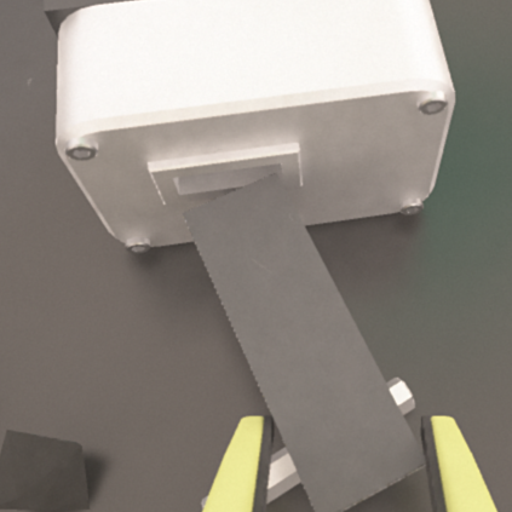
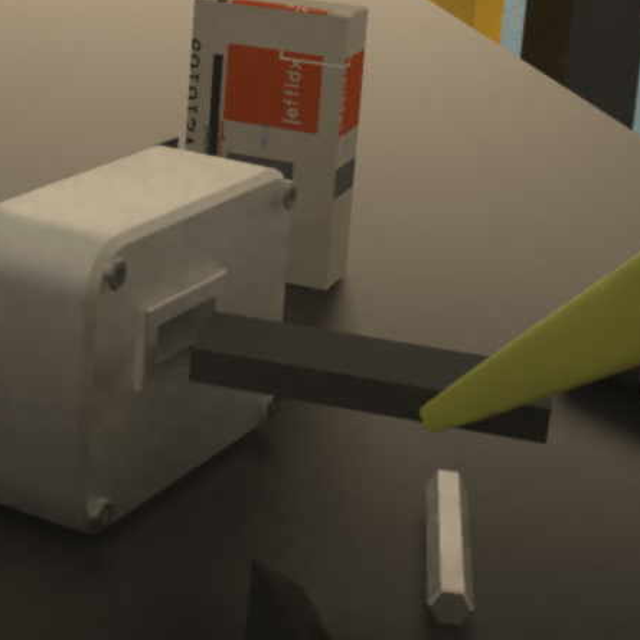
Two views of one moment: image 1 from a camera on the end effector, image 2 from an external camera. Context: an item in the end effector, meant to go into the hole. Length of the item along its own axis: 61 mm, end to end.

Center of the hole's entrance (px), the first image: [229, 179]
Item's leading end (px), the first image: [231, 198]
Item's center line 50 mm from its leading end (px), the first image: [344, 431]
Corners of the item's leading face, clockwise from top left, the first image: [181, 212], [276, 171], [278, 185], [187, 225]
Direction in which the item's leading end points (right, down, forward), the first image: [-0.45, -0.80, 0.40]
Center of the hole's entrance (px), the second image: [186, 329]
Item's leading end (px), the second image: [201, 344]
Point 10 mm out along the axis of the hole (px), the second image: [235, 342]
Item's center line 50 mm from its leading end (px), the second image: [484, 393]
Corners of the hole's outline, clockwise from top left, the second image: [157, 325], [216, 295], [213, 332], [155, 365]
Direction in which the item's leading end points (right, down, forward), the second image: [-0.96, -0.13, 0.25]
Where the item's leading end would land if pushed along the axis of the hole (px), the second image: [185, 340]
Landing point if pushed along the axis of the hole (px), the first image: [230, 184]
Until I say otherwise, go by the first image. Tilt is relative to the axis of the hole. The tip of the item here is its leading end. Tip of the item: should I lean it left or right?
Right.
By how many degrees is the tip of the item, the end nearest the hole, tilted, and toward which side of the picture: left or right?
18° to the left
